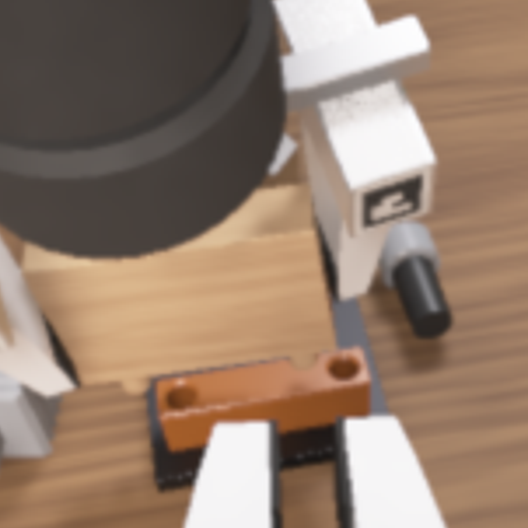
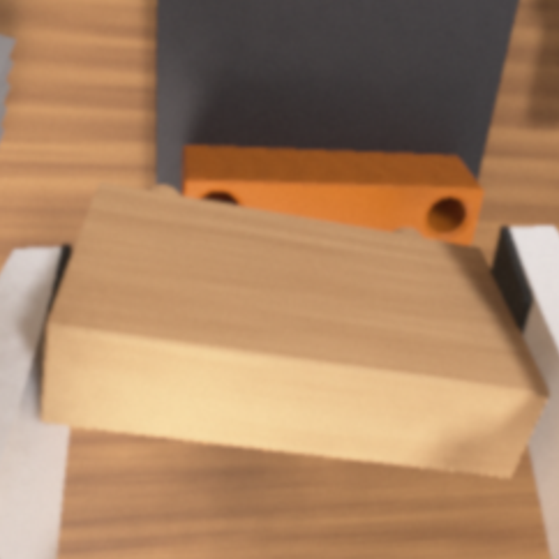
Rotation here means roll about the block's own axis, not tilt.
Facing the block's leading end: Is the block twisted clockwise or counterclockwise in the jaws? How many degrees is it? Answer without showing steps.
13° counterclockwise
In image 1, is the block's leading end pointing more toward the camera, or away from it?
away
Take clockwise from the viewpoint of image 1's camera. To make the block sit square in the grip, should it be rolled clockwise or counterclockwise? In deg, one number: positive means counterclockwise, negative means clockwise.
13
